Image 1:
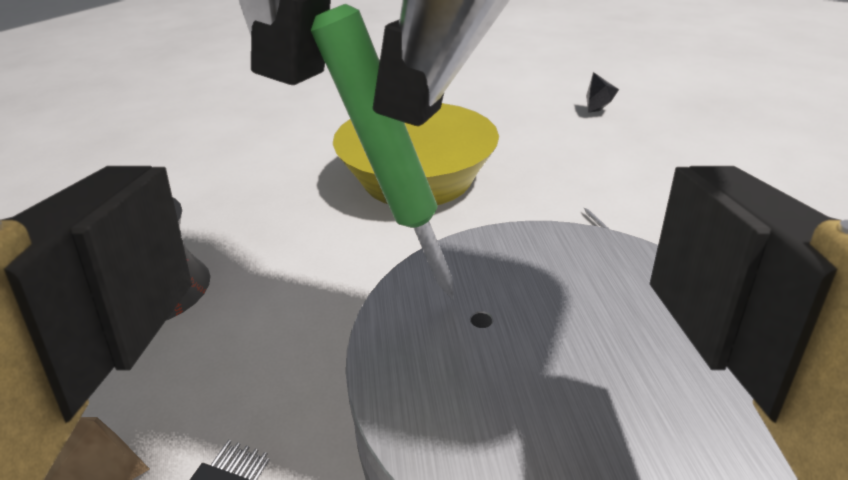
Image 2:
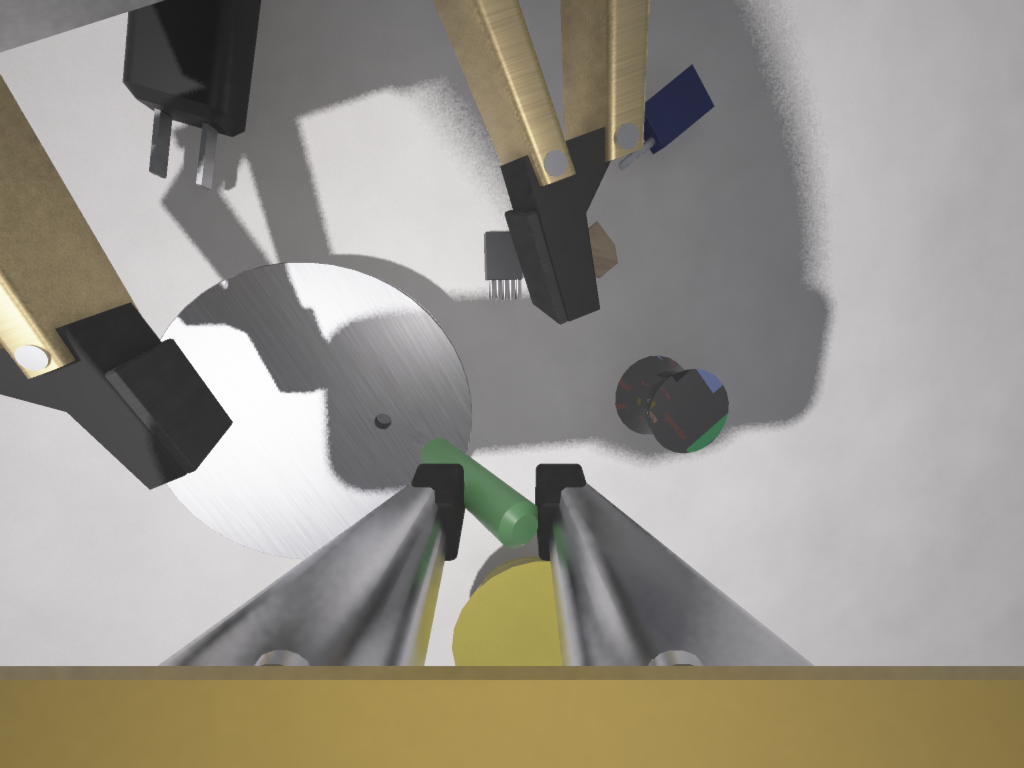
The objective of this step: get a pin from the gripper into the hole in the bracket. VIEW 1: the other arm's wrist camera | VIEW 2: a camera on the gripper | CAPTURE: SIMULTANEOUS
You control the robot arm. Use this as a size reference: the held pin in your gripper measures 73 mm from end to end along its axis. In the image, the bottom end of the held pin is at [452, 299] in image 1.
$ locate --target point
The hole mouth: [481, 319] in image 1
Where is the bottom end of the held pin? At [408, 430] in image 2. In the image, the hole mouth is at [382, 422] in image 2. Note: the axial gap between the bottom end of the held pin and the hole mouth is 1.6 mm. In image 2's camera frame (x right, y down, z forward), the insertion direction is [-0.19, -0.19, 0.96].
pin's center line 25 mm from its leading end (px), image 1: [417, 216]
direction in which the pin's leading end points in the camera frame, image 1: [0.36, 0.82, 0.45]
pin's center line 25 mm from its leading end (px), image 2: [436, 454]
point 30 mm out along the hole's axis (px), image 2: [371, 452]
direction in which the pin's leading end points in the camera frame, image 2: [-0.53, -0.19, 0.83]
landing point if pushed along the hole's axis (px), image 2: [408, 429]
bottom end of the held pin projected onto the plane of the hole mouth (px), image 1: [452, 303]
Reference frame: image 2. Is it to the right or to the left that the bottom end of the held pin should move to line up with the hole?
left
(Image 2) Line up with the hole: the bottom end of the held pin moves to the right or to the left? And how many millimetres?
left, 9 mm
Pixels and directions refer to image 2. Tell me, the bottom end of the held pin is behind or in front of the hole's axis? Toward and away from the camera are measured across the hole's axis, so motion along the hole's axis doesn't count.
behind
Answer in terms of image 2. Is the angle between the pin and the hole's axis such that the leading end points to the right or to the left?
left
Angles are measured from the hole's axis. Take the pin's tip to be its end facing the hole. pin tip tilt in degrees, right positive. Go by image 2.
-21
